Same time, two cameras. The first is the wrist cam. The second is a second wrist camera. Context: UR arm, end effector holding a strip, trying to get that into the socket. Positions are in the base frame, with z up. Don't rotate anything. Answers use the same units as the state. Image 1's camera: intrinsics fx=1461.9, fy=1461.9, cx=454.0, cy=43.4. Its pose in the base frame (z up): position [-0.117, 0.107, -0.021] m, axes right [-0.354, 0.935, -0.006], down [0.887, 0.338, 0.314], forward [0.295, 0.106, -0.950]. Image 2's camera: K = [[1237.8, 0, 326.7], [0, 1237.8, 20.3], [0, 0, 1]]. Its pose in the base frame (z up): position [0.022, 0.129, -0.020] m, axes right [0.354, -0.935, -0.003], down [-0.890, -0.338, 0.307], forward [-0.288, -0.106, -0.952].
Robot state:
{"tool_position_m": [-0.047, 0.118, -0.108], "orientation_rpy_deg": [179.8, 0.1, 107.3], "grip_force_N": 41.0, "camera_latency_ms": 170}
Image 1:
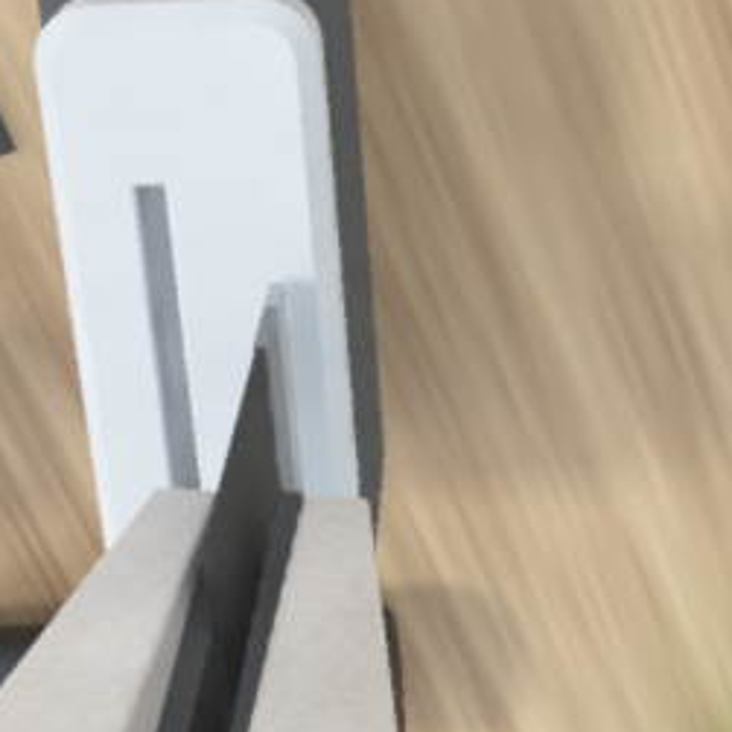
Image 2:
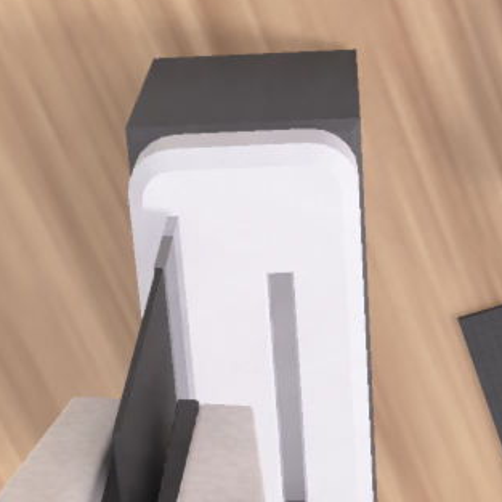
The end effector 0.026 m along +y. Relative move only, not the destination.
[0.000, 0.026, 0.000]
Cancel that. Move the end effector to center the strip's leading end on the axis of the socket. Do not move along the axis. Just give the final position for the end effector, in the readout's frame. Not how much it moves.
[-0.050, 0.106, -0.108]
